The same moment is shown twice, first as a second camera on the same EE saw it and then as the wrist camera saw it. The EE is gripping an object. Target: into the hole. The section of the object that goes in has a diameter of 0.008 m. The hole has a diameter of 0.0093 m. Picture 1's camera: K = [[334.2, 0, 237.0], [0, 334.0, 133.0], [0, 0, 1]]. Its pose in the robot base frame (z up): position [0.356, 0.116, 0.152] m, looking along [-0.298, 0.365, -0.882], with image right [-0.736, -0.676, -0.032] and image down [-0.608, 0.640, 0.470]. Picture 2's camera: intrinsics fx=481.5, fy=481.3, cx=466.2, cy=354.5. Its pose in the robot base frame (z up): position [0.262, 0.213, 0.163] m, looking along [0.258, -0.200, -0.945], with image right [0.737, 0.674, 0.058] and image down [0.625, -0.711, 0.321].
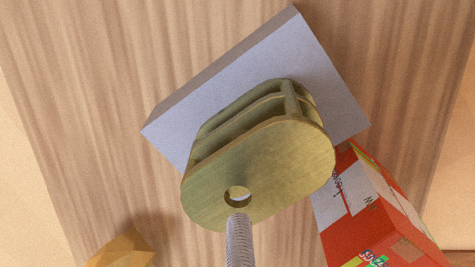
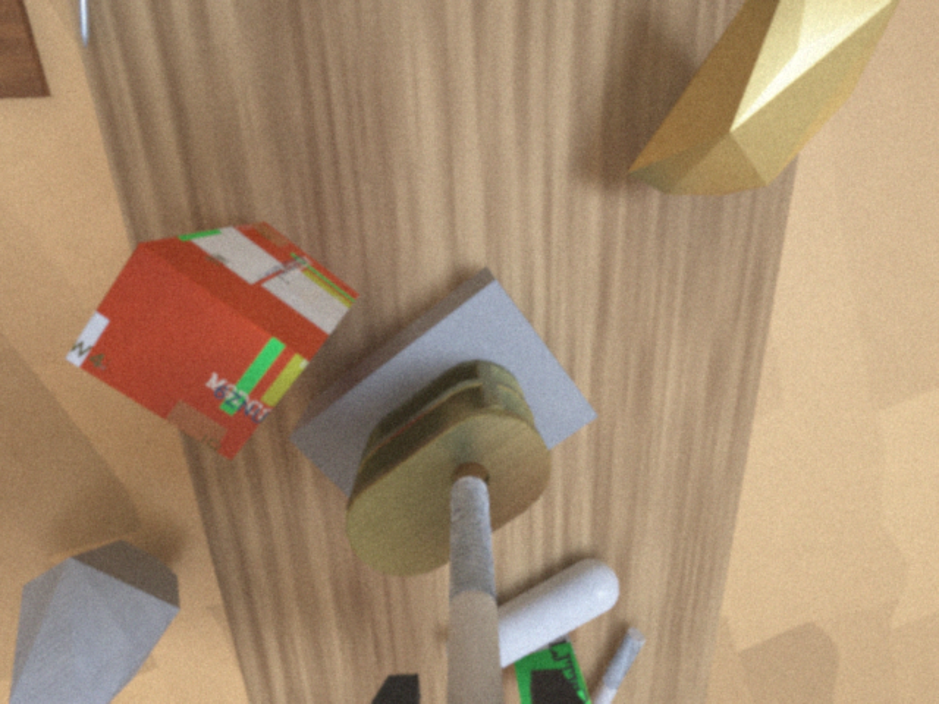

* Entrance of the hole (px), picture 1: (237, 197)
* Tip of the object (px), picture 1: (239, 221)
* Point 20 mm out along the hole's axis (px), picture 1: (235, 243)
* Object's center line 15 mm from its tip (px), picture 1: (240, 257)
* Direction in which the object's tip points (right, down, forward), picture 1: [-0.01, -0.40, 0.92]
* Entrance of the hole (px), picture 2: (470, 478)
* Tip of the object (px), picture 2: (469, 490)
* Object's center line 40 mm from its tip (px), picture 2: (474, 676)
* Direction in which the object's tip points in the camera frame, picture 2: [-0.01, -0.40, 0.92]
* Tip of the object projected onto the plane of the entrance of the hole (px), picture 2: (467, 469)
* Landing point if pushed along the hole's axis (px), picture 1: (239, 203)

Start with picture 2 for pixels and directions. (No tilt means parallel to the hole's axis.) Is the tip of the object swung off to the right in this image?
Yes.

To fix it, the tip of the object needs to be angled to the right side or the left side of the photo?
It needs to be angled to the left side.

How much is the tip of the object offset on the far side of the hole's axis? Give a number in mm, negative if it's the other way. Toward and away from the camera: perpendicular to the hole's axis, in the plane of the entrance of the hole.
-2.7

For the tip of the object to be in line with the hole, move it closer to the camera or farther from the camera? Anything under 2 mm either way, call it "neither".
Farther

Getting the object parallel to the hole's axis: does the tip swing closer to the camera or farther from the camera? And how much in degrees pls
Farther, 4°

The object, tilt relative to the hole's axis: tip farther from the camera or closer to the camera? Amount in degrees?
Closer, 4°
